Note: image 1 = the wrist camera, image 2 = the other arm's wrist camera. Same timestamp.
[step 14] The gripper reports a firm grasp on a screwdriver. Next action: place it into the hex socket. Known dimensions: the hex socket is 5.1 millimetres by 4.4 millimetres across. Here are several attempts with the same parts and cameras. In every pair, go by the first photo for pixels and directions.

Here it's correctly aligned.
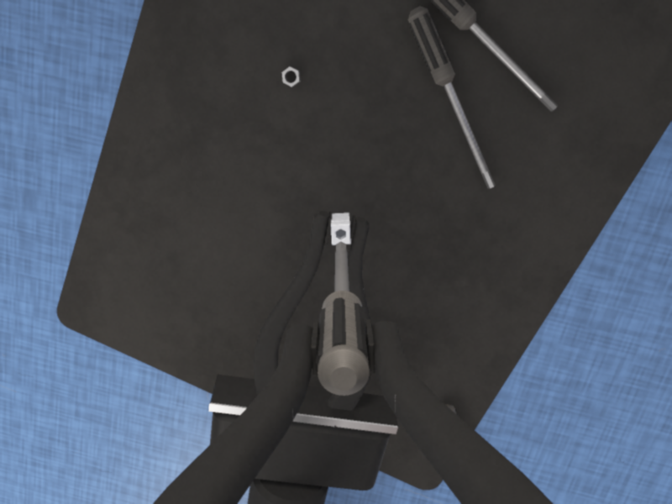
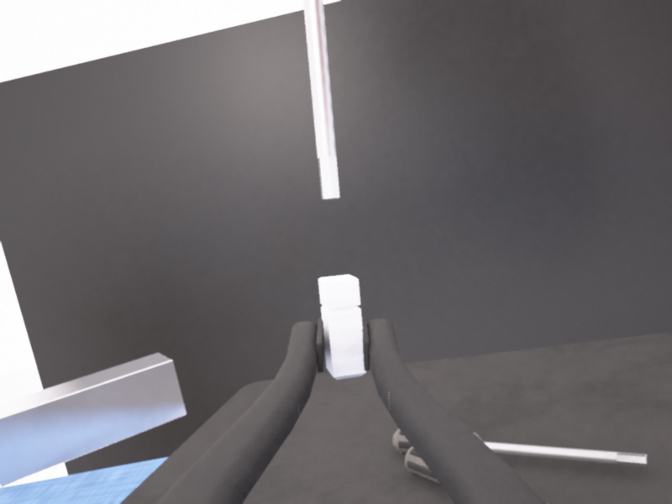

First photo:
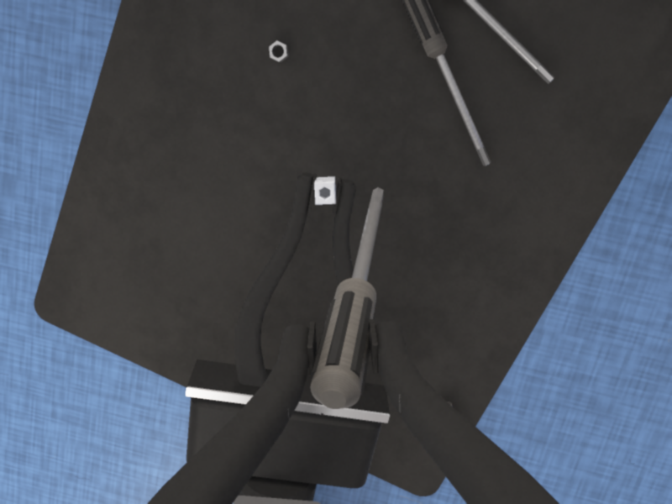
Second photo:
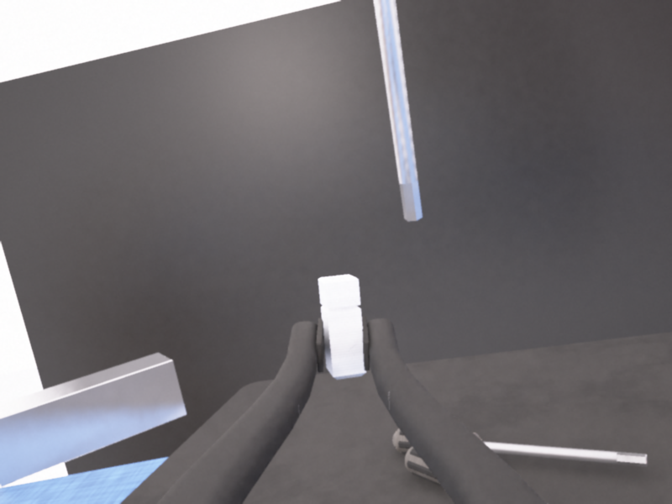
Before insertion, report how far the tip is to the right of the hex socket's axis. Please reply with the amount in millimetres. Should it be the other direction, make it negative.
20.6

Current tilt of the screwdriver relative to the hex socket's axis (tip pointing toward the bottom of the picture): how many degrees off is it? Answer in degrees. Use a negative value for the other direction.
-19

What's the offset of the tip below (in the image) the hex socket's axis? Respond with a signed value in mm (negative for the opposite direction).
-1.8

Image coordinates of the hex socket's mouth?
(324, 193)

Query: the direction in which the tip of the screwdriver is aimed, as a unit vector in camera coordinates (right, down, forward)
[0.16, -0.53, 0.83]
